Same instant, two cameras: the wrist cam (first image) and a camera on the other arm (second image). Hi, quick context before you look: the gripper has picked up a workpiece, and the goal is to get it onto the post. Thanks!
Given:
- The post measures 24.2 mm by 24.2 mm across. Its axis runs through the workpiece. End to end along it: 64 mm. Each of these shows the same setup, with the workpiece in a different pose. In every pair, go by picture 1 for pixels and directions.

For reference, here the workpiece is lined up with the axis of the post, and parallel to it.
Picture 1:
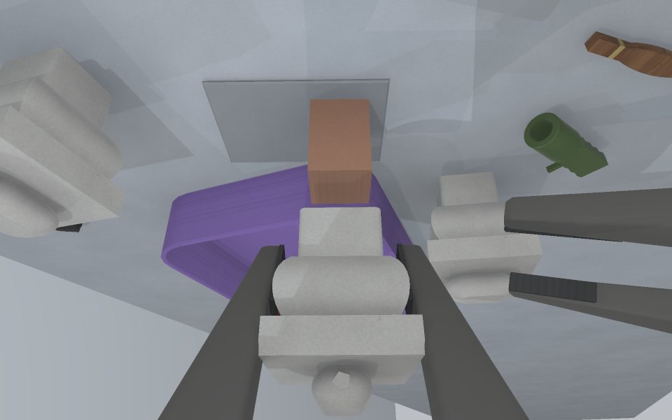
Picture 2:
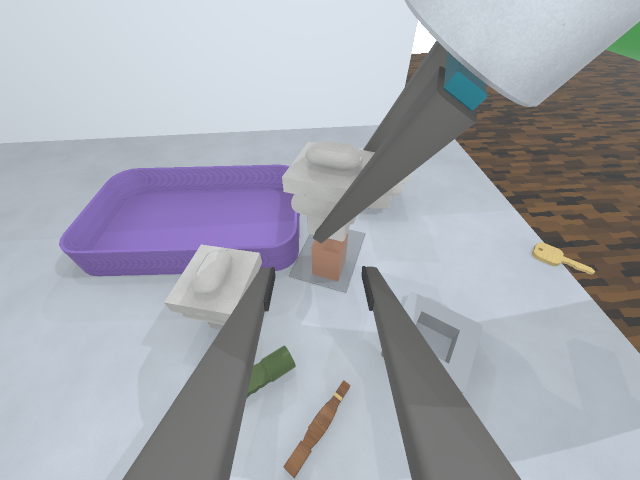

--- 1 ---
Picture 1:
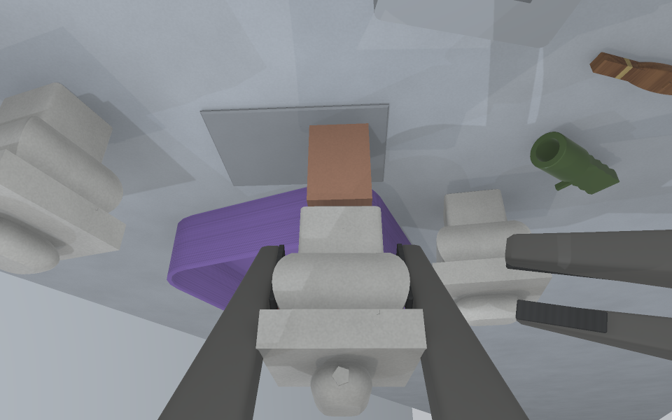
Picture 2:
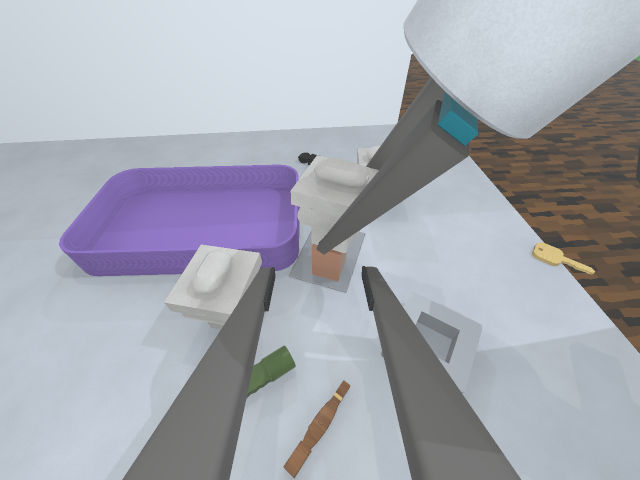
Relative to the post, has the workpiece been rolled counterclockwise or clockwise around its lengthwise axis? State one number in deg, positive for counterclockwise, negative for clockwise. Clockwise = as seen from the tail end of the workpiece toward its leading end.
-2
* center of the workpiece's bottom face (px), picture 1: (340, 226)
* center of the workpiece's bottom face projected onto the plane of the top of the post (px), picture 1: (340, 212)
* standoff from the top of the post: 6.3 mm

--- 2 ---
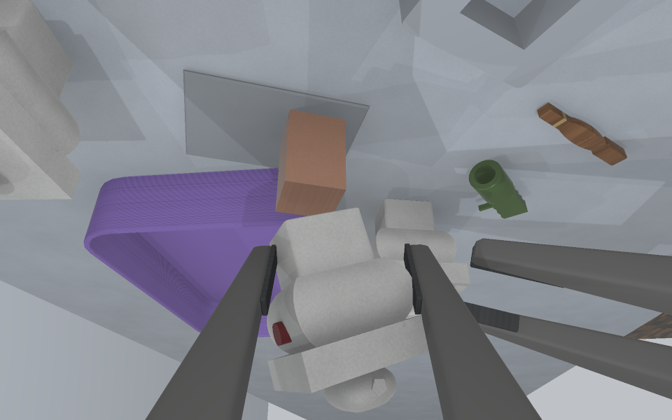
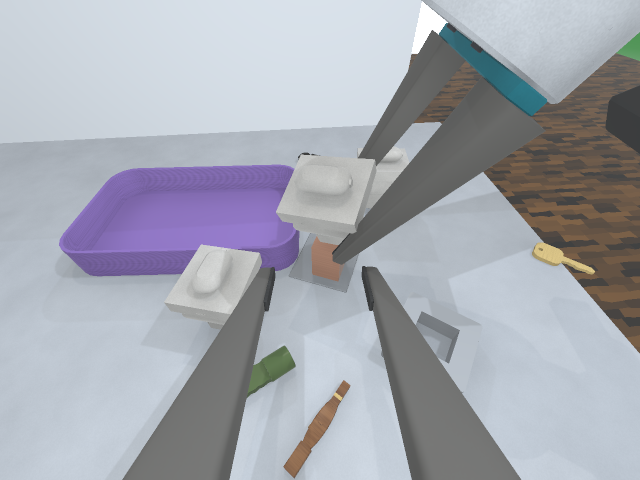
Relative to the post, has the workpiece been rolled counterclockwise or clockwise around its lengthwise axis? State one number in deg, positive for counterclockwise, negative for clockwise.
-2
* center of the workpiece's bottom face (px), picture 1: (312, 225)
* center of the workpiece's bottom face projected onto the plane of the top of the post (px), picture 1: (313, 190)
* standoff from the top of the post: 15.9 mm

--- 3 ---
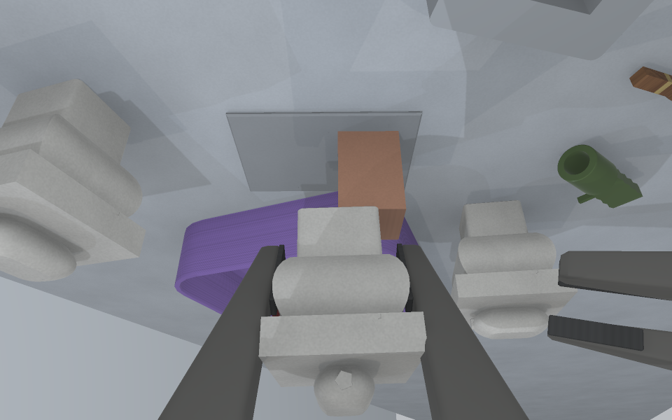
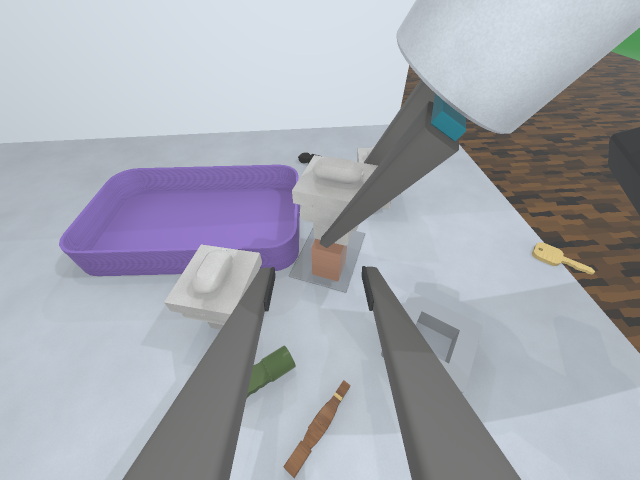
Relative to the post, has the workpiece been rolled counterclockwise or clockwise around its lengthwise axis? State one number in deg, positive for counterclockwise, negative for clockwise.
0
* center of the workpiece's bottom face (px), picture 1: (338, 226)
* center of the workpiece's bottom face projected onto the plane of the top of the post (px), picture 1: (338, 224)
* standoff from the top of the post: 0.5 mm

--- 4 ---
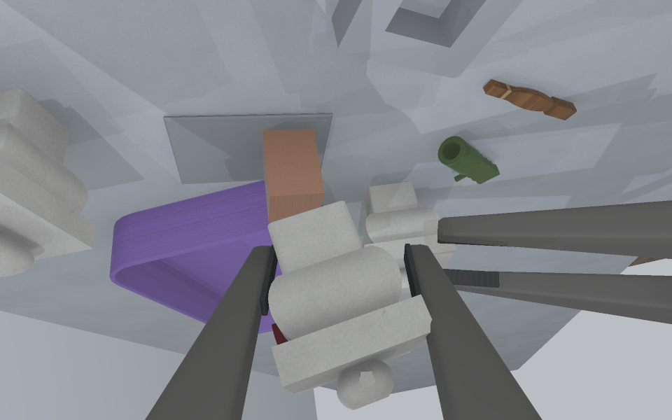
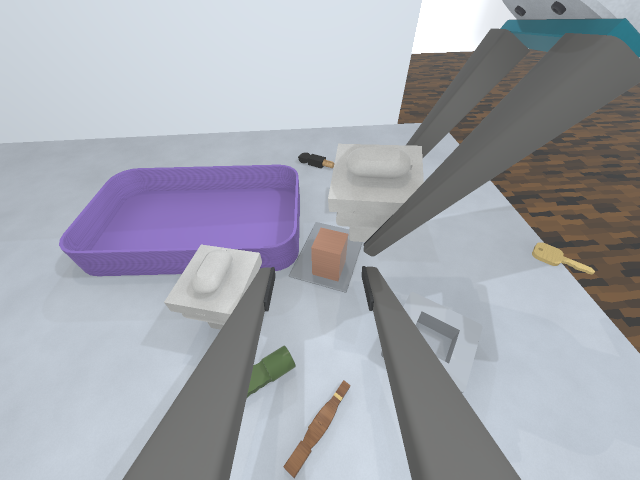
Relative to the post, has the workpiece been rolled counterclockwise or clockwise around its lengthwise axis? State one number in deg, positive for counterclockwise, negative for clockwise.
9
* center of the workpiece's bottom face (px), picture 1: (308, 226)
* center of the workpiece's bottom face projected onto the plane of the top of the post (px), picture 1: (300, 172)
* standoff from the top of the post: 24.8 mm
